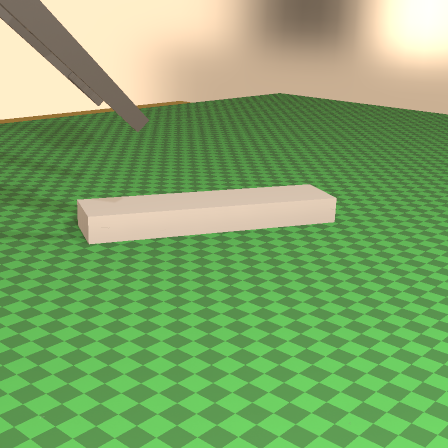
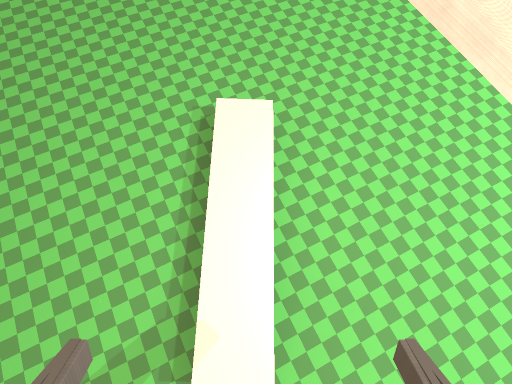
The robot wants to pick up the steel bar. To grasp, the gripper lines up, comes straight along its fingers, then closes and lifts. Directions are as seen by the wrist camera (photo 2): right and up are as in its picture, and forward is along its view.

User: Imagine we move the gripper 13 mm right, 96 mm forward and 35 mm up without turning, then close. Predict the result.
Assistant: It's held firmly, and lifts cleanly.

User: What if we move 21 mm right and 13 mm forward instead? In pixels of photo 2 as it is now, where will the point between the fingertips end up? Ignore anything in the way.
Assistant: (299, 331)

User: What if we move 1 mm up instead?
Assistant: (245, 347)
